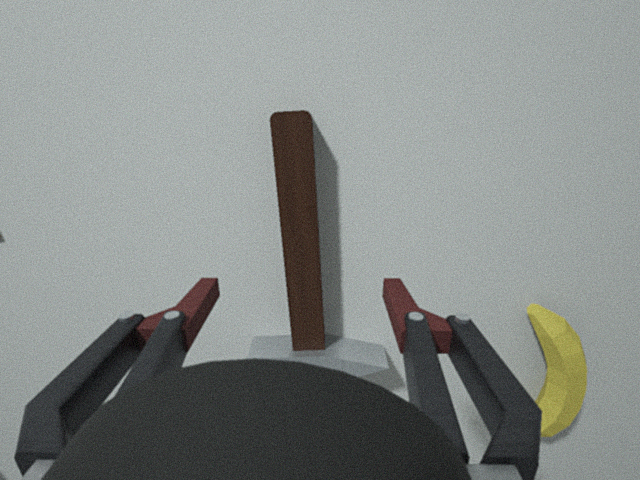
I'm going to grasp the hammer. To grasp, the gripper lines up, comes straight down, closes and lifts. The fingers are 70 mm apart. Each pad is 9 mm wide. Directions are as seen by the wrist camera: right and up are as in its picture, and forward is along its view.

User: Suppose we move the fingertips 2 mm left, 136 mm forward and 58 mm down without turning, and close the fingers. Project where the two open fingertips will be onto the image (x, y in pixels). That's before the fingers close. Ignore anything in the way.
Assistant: (266, 334) and (350, 334)

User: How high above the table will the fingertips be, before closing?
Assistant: 10 mm

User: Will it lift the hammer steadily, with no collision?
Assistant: Yes.
